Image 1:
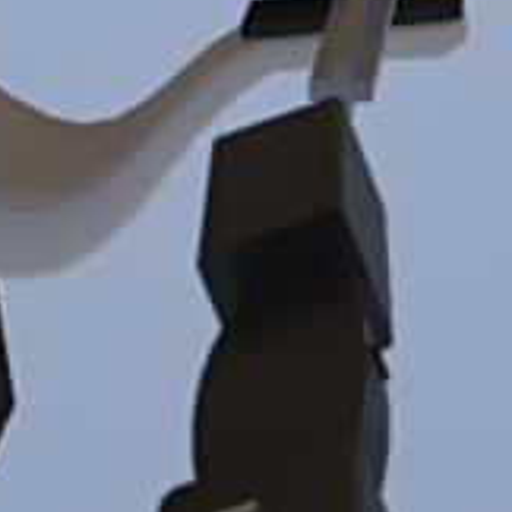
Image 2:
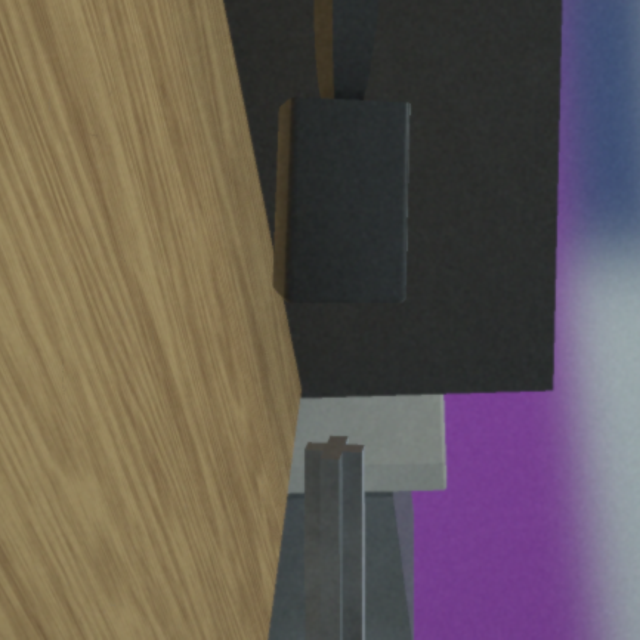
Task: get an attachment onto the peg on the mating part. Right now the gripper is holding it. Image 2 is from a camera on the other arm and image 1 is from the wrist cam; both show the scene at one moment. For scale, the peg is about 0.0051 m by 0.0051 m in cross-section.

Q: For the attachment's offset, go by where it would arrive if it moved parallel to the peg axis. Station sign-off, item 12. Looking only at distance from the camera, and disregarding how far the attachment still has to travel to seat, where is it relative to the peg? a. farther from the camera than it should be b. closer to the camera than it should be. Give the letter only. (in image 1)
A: a

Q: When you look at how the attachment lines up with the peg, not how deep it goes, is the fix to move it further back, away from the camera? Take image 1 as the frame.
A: No

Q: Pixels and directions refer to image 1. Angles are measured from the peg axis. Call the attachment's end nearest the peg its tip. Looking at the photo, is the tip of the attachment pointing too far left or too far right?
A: It's pointing too far left.

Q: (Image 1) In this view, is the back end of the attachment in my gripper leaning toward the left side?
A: No

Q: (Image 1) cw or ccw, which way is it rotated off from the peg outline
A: ccw

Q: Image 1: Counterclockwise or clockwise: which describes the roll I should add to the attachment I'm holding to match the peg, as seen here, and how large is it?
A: Clockwise, 19°.

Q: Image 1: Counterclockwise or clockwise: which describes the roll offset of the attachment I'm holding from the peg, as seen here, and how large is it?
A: Counterclockwise, 19°.

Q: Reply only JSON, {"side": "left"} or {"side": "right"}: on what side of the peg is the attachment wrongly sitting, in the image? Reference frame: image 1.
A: {"side": "left"}

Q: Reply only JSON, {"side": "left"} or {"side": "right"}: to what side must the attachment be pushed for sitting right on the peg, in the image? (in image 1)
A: {"side": "right"}
